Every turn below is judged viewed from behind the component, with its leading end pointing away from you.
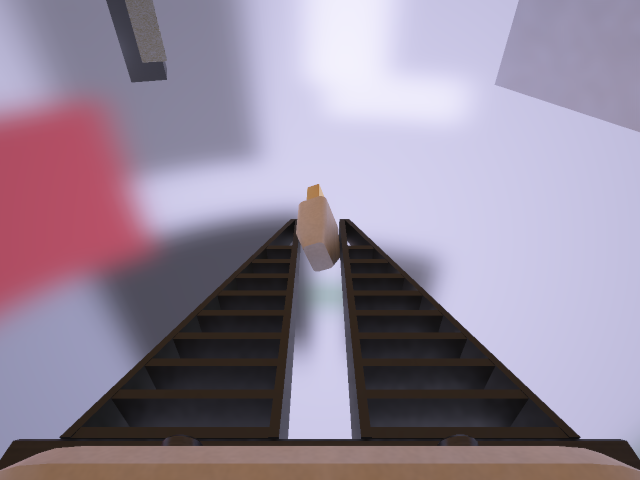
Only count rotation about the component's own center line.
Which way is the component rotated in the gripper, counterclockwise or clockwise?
Counterclockwise
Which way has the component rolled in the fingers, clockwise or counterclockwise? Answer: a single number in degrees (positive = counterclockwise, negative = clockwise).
20
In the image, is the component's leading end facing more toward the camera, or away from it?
Away
